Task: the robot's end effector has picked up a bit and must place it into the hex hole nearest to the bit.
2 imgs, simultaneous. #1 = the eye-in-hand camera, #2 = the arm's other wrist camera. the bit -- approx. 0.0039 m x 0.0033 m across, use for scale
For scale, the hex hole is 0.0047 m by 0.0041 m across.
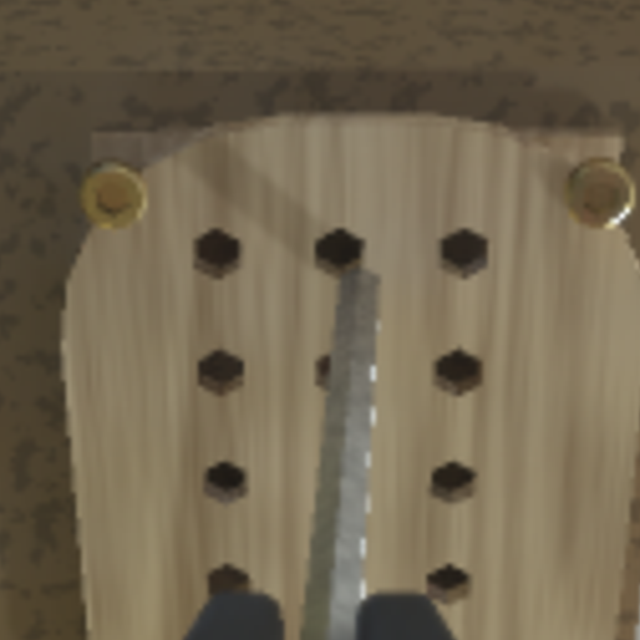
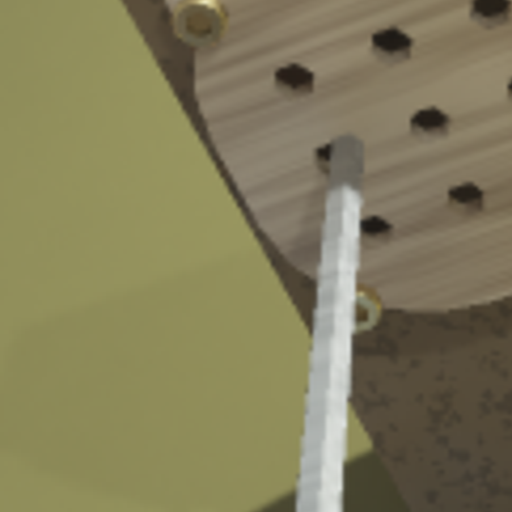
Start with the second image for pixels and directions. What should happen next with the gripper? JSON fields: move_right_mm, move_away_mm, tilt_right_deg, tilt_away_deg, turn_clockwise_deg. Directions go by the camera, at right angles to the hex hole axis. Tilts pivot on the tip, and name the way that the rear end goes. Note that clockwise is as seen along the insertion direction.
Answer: {"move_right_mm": -1.3, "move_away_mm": 2.6, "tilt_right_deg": 0, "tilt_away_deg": -3, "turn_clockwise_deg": 0}
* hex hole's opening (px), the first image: (339, 254)
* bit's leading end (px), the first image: (359, 286)
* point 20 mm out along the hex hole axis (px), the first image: (339, 358)
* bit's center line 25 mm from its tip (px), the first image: (348, 417)
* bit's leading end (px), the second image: (348, 146)
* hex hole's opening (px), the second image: (334, 159)
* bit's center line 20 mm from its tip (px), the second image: (337, 277)
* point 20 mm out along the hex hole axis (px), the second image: (324, 282)
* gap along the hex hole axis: 1.3 mm
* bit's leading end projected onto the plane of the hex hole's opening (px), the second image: (348, 139)
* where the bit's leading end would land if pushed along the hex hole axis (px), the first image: (359, 280)
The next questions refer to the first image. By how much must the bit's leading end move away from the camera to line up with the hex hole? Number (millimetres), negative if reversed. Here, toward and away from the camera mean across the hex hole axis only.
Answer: -2.4
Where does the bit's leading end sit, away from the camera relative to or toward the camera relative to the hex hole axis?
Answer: away
